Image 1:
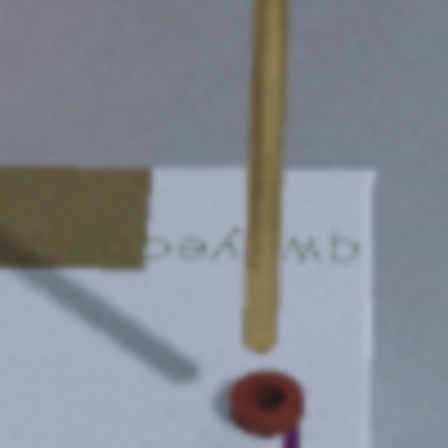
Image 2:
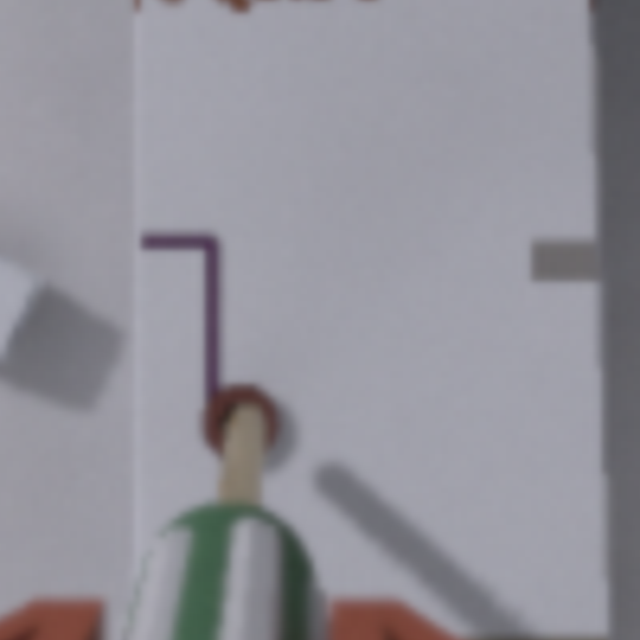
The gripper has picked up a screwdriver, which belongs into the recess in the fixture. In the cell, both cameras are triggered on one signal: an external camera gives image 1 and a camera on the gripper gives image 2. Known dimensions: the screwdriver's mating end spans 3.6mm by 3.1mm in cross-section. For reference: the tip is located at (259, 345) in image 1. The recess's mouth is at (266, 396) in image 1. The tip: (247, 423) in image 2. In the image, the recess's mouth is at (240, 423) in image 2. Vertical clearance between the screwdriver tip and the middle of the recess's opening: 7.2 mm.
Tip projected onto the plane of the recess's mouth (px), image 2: (246, 423)
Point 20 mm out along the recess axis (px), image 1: (263, 253)
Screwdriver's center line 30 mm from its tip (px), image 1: (268, 85)
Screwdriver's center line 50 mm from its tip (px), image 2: (232, 550)

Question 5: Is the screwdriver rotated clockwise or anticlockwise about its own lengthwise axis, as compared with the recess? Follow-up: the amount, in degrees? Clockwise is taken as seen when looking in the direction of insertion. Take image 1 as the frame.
Can't tell exactly from this view: somewhere between 35 degrees clockwise and 5 degrees anticlockwise. A closer look or another angle would help.
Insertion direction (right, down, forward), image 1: [0.03, 0.71, 0.70]
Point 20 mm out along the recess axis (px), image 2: (243, 423)

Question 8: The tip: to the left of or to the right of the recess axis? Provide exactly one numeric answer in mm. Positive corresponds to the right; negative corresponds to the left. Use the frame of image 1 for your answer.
-1
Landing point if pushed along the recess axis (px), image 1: (260, 395)

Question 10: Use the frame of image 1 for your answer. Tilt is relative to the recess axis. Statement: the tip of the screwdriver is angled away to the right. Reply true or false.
false

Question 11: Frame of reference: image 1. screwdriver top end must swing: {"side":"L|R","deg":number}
{"side":"L","deg":3}

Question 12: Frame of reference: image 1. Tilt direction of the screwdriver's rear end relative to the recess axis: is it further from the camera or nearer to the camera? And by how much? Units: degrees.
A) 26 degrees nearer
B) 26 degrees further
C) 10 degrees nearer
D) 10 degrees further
D

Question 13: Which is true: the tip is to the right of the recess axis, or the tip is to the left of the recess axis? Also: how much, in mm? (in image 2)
Right, 1 mm
